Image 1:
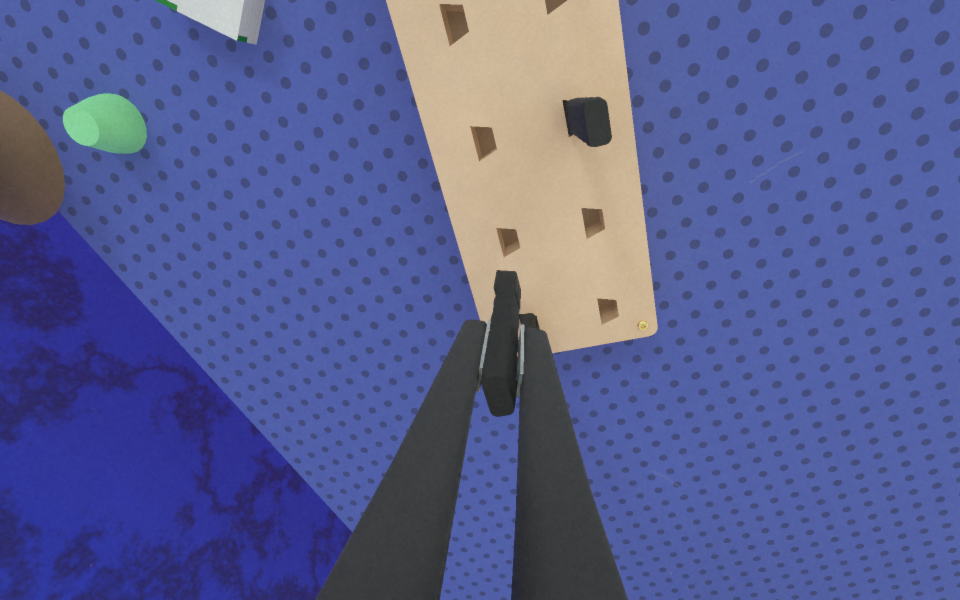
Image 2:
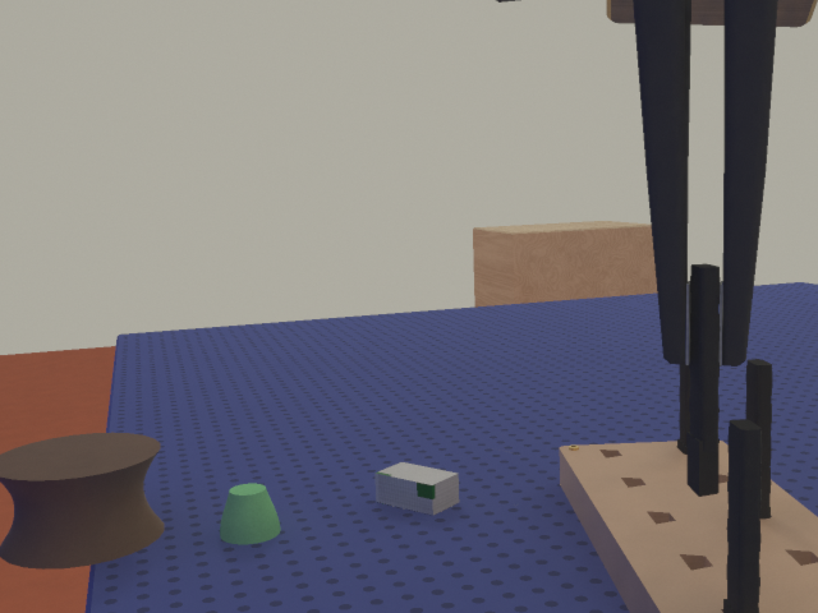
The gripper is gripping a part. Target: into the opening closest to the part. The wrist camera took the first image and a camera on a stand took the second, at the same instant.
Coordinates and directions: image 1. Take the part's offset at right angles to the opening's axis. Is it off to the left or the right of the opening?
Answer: right

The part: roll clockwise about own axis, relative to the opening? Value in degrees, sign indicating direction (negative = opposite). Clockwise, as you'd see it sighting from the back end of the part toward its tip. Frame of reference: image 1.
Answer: -1

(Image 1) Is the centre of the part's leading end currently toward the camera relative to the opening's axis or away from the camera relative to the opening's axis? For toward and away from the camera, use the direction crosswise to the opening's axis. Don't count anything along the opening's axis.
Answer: away

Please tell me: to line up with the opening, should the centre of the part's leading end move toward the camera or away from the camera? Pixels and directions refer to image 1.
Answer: toward
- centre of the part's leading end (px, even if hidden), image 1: (509, 282)
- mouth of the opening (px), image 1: (509, 240)
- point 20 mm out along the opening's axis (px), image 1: (506, 258)
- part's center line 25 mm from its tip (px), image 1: (506, 315)
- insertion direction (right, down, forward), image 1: [0.09, -0.42, 0.90]
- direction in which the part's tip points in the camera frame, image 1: [0.09, -0.42, 0.90]
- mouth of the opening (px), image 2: (697, 561)
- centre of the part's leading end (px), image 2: (703, 490)
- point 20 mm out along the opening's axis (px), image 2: (697, 494)
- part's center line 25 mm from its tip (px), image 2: (704, 401)
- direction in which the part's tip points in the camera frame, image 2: [0.04, 0.99, 0.14]
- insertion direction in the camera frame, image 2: [0.04, 0.99, 0.14]
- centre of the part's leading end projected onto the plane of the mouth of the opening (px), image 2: (703, 571)
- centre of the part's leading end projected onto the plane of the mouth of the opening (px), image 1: (512, 258)

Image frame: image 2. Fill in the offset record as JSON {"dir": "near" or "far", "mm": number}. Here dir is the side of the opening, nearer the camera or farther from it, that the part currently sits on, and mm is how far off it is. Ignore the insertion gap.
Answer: {"dir": "near", "mm": 7}

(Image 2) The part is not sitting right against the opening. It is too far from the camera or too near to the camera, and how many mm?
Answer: Too near to the camera, by 7 mm.
